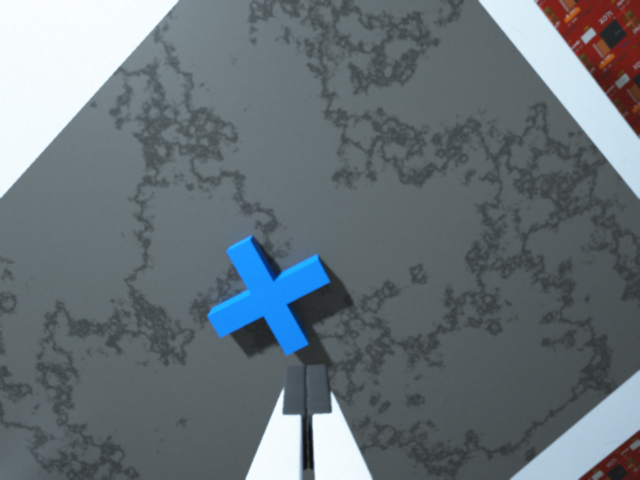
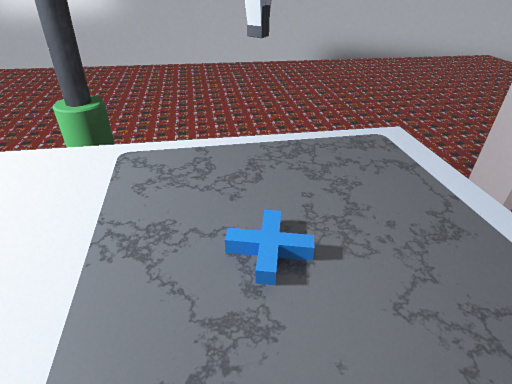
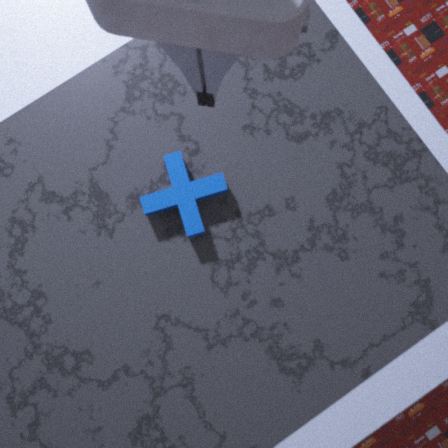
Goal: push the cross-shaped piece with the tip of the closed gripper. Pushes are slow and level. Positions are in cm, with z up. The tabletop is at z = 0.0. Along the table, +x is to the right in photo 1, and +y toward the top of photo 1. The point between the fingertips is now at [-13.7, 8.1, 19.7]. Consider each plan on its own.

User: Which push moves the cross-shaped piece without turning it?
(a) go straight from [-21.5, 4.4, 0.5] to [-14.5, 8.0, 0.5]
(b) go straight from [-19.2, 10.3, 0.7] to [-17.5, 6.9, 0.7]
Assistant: (b)

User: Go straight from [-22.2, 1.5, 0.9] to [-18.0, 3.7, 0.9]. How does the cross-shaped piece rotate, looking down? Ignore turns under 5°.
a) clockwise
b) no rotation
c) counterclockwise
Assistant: b

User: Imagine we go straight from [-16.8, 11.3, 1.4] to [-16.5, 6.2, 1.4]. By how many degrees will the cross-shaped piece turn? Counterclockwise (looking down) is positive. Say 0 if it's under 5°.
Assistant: 13

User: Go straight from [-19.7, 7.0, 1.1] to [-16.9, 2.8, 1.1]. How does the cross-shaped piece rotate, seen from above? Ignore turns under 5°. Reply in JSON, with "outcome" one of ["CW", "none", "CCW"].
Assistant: {"outcome": "CCW"}

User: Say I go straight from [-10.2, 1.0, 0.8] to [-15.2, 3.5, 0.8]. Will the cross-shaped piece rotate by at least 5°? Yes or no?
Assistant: Yes

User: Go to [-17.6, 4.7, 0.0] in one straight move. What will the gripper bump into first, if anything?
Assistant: The cross-shaped piece

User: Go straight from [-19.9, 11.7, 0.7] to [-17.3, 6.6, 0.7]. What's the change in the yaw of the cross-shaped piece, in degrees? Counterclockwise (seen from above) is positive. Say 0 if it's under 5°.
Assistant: 0

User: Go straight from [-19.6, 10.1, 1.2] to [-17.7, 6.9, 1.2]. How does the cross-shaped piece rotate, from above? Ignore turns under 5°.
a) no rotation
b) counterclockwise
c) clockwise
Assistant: a

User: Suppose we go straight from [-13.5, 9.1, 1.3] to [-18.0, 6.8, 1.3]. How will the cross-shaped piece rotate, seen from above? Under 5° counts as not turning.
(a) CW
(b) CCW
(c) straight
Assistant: b

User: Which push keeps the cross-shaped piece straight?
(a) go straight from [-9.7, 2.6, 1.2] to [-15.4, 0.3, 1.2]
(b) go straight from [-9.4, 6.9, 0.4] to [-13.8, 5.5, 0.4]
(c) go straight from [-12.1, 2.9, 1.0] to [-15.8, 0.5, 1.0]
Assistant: (b)

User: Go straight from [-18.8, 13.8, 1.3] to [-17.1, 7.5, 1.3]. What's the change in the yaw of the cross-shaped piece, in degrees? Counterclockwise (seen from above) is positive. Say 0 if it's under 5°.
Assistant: 0
